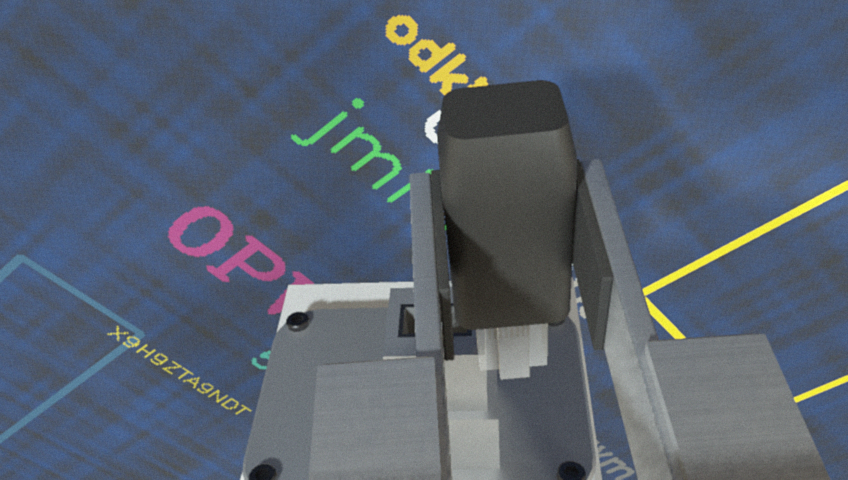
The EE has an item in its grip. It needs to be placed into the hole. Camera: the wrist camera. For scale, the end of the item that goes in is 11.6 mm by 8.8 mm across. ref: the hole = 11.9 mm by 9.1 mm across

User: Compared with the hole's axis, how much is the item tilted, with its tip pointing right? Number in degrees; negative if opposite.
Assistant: 1
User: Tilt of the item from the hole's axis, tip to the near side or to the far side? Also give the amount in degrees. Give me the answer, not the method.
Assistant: 3° to the far side
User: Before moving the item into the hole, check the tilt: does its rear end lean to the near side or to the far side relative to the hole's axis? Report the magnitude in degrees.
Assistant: 3° to the near side
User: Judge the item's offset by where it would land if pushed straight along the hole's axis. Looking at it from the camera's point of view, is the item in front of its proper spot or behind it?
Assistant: front
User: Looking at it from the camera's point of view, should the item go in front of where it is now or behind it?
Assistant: behind
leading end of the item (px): (511, 353)
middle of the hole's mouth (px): (435, 319)
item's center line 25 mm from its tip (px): (508, 252)
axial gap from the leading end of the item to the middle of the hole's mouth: 0.5 mm
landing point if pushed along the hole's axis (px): (511, 355)
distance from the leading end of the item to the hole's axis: 16.5 mm
